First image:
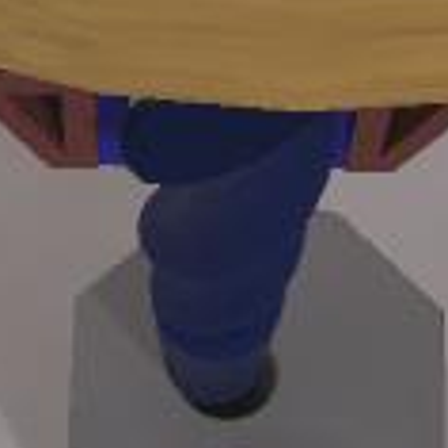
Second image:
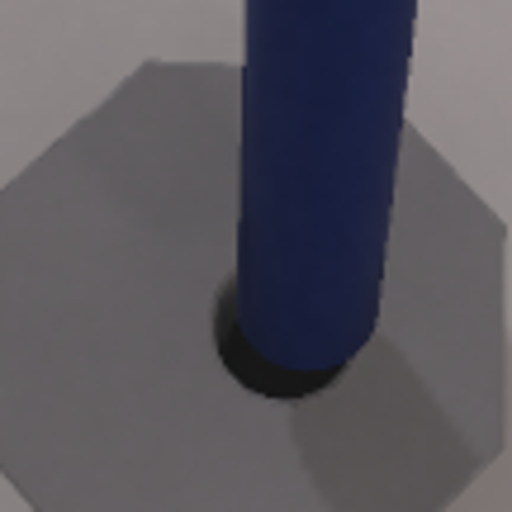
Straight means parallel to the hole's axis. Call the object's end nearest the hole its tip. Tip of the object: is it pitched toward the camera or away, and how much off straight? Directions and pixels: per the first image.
Away, 22°
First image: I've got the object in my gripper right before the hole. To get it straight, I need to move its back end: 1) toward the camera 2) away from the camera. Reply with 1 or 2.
2
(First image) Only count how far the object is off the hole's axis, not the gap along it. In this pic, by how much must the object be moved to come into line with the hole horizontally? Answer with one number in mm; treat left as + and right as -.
-2 mm
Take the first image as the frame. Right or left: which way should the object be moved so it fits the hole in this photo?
right
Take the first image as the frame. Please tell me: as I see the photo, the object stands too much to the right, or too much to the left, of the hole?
Too much to the left
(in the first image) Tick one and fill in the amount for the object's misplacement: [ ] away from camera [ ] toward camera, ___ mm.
Toward camera, 1 mm
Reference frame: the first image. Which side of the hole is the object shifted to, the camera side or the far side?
The camera side, 1 mm.
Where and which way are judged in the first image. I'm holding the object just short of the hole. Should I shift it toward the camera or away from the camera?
I should shift it away from the camera.
